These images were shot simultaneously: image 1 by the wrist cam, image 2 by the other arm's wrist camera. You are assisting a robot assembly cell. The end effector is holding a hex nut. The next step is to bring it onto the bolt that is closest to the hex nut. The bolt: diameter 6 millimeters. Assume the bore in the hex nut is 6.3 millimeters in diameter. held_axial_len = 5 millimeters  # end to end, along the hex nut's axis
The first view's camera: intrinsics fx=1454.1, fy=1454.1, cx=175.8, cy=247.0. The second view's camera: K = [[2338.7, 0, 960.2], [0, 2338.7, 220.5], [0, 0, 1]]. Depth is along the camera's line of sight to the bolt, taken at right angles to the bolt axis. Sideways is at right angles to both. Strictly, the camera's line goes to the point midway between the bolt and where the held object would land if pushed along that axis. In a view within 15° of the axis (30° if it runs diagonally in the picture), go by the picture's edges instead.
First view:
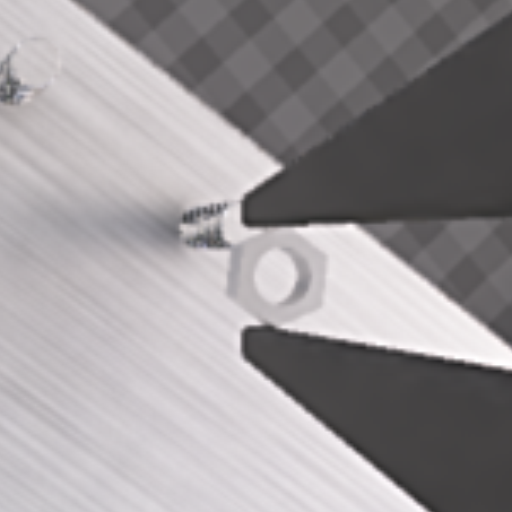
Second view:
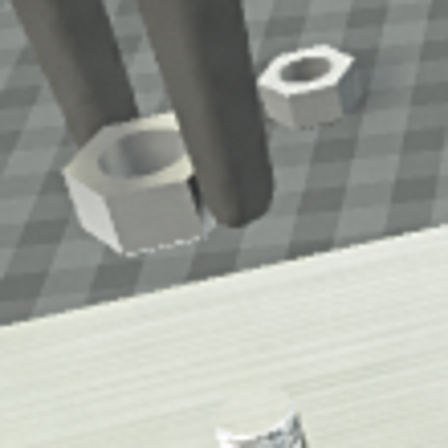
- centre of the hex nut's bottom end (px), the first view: (269, 275)
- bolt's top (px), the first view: (244, 224)
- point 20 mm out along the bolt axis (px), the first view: (296, 221)
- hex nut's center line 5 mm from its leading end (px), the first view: (282, 276)
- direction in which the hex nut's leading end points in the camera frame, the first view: [-0.23, 0.00, 0.97]
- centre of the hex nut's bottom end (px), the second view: (164, 212)
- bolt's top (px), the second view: (253, 411)
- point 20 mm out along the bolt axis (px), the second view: (179, 183)
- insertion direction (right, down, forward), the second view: [0.08, 0.82, 0.57]
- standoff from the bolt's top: 15 mm
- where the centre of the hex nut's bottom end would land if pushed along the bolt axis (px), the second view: (218, 374)
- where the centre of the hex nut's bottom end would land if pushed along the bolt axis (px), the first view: (233, 273)
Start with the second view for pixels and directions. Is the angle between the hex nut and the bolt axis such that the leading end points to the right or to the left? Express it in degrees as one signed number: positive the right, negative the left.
0.0
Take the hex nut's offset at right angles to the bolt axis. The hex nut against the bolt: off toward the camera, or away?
away
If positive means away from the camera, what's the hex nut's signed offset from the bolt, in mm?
+6 mm
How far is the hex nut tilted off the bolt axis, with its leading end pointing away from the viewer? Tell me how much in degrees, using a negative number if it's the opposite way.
0.1
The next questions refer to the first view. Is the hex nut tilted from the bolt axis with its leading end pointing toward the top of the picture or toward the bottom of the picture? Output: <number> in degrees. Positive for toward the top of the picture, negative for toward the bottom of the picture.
-0.1
